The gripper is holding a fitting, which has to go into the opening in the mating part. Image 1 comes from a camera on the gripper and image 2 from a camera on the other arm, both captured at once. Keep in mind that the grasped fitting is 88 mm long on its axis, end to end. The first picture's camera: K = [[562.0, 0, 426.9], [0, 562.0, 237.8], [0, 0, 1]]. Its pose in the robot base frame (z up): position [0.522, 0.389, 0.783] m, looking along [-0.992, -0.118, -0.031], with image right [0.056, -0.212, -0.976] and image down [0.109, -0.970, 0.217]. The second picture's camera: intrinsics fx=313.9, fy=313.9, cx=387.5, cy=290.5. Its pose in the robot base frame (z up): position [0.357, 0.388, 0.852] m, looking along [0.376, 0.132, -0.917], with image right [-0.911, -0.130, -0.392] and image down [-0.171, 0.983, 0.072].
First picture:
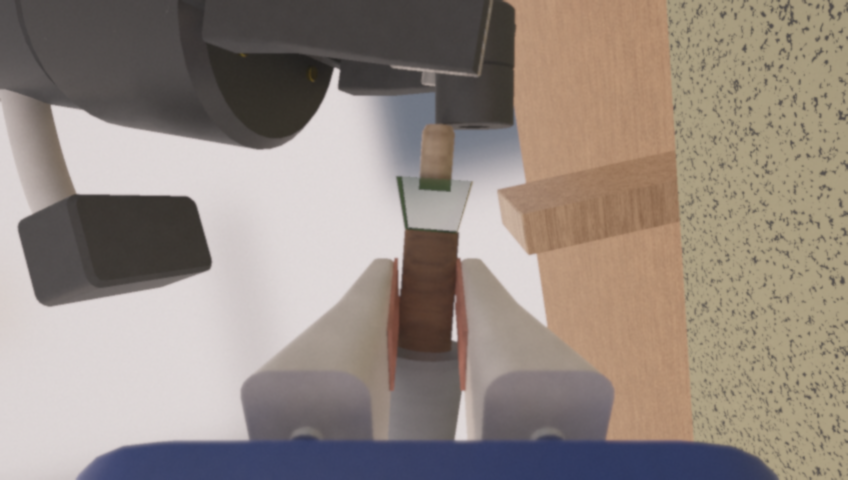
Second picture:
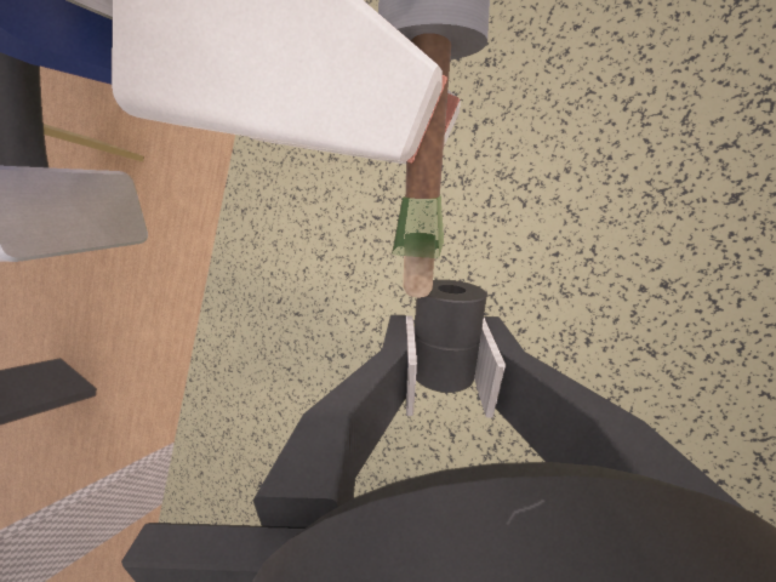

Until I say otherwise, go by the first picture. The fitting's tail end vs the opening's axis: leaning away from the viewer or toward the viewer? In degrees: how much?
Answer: 0°
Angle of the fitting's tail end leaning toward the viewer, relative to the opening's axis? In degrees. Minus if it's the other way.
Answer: 0
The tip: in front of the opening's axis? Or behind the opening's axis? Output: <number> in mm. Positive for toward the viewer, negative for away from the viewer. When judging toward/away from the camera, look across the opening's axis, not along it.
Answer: +8.3
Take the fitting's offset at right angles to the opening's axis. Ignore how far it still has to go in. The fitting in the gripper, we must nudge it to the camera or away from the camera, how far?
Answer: Away from the camera, 8.3 mm.
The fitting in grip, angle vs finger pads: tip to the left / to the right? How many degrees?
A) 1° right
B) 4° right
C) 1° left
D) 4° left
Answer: B
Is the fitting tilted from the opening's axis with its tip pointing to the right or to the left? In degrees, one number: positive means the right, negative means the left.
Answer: +4
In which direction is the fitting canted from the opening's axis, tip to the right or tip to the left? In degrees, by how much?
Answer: 4° right
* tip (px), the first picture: [439, 125]
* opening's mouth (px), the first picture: [474, 127]
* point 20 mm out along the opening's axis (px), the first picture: [473, 204]
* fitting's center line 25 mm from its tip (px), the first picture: [432, 227]
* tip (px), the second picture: [417, 292]
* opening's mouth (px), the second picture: [451, 289]
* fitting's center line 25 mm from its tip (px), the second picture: [422, 198]
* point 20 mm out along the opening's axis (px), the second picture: [459, 219]
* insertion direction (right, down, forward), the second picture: [-0.04, 0.95, 0.32]
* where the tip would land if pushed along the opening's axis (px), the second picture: [417, 294]
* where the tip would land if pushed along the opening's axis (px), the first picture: [439, 124]
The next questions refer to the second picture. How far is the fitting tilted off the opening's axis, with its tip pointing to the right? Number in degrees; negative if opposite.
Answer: +1
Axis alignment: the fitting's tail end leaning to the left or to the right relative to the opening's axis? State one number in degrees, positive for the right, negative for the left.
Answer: -1
